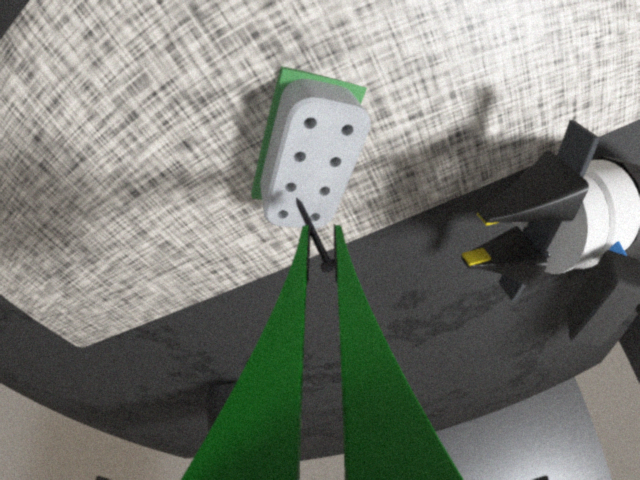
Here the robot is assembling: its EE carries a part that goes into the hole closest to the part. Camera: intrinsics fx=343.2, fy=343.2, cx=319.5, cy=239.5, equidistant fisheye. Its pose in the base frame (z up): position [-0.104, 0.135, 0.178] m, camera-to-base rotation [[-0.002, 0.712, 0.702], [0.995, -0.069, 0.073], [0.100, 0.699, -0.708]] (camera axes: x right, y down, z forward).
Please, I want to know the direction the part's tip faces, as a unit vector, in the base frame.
[-0.05, -0.24, -0.97]

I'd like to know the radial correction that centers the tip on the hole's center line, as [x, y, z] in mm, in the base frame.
[-0.7, -1.8, 0.2]

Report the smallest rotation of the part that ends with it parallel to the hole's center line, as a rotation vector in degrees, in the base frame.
[8, -1, 0]

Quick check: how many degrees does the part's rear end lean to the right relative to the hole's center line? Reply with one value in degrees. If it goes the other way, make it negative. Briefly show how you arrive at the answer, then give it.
Tip at (296, 197)
30 mm back along its center line: (316, 238)
If it were straight, that would be at (306, 239)
The difference has a component of 9.5 px to the right
At about 2.25 px/mm, that's 9.5 / 2.25 = 4.2 mm
Its rear end leans asin(4.2 / 30) = 8° that way, so its tip points to the left
Answer: +8

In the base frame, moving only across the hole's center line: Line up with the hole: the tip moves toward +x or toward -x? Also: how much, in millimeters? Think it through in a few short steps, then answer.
Move to the right ≈ -1.7 mm, along [-0.13, 0.99, -0.09]
Move further from the camera ≈ -0.9 mm, along [0.99, 0.13, -0.04]
x: -1.7 × -0.13 + -0.9 × 0.99 = -0.7 mm
Answer: 0.7 mm -x

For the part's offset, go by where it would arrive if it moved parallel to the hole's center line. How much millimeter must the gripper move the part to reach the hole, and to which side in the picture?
1.7 mm to the left

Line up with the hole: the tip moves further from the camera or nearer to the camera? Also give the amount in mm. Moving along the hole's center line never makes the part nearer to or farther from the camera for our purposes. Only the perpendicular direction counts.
0.9 mm nearer

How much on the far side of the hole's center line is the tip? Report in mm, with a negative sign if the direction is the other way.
+0.9

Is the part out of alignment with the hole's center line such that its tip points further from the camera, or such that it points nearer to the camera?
Nearer

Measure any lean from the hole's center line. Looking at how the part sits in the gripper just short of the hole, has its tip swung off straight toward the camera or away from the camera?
Its tip has swung 2° toward the camera.

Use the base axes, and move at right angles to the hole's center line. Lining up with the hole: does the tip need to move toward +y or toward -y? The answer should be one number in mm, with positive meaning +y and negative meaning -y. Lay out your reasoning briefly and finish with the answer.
Move to the right ≈ -1.7 mm, along [-0.13, 0.99, -0.09]
Move further from the camera ≈ -0.9 mm, along [0.99, 0.13, -0.04]
y: -1.7 × 0.99 + -0.9 × 0.13 = -1.8 mm
Answer: -1.8

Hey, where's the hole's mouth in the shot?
(290, 187)

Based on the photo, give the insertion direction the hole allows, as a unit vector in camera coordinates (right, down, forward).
[-0.20, -0.71, 0.68]

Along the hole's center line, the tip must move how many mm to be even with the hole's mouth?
8.3 mm

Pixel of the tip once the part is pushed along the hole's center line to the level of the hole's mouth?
(294, 187)

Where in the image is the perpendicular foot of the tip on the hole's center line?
(292, 197)
